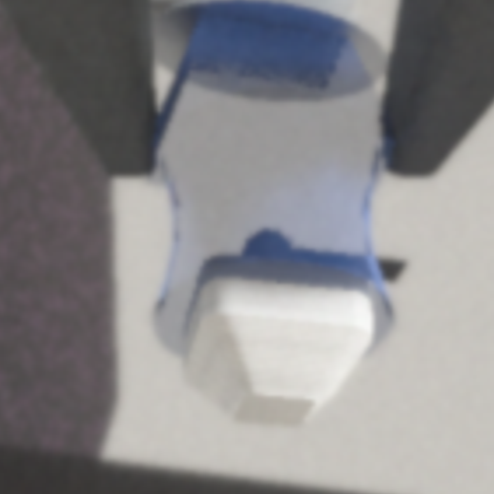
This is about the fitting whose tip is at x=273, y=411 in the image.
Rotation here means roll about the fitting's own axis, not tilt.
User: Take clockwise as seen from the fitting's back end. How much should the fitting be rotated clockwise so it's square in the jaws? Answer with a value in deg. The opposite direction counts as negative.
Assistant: 10
